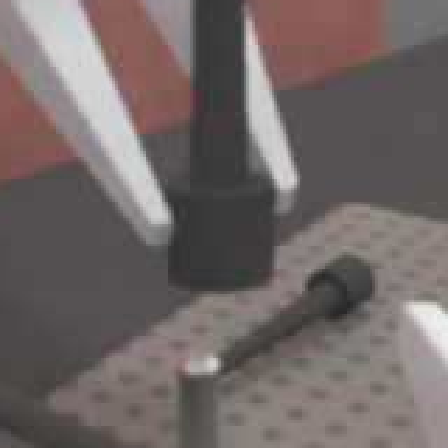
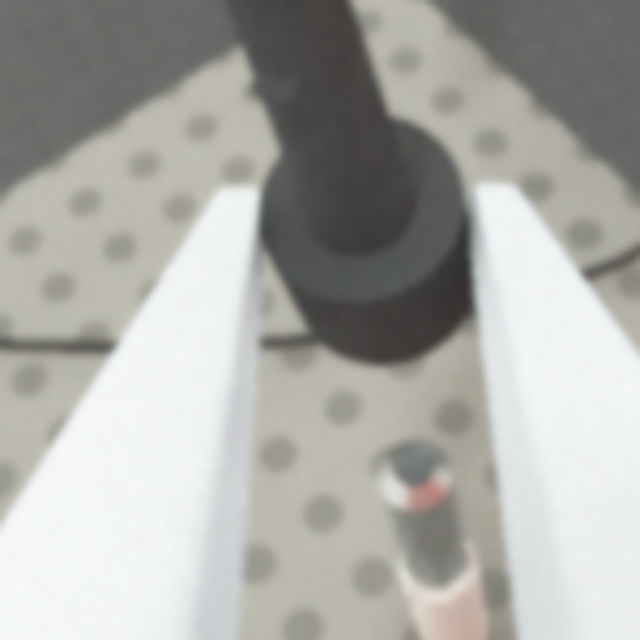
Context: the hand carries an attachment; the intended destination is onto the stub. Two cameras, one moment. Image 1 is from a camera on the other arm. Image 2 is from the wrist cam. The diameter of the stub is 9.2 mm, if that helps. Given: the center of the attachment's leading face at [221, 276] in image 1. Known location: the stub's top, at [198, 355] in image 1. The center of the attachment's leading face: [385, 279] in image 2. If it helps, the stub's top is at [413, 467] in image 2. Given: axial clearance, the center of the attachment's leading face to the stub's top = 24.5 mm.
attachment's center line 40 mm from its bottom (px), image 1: [219, 64]
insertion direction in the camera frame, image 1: [0.03, 0.86, 0.50]
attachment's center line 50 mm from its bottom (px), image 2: [297, 24]
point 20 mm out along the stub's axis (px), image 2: [395, 396]
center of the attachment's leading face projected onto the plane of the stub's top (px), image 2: [408, 377]
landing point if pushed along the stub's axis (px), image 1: [219, 383]

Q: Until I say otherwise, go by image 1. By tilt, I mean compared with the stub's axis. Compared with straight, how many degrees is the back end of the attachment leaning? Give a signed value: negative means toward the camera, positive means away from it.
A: +7.3°

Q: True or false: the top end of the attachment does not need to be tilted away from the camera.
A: True

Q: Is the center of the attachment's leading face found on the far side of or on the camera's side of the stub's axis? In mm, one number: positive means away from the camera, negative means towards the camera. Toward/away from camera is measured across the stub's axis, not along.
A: -11.4

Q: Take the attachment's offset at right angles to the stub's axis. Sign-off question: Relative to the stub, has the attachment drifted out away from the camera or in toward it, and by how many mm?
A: In toward the camera, 11.4 mm

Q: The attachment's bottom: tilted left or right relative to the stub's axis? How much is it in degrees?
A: right, 1.1 degrees

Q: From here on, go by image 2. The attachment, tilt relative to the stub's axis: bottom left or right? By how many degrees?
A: right, 2.8 degrees

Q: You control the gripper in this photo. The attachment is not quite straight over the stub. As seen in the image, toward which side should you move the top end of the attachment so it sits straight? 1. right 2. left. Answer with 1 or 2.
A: 1

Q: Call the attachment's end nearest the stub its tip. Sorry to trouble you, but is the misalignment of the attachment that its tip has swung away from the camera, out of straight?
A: Yes

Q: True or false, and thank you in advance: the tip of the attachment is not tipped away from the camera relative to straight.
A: False
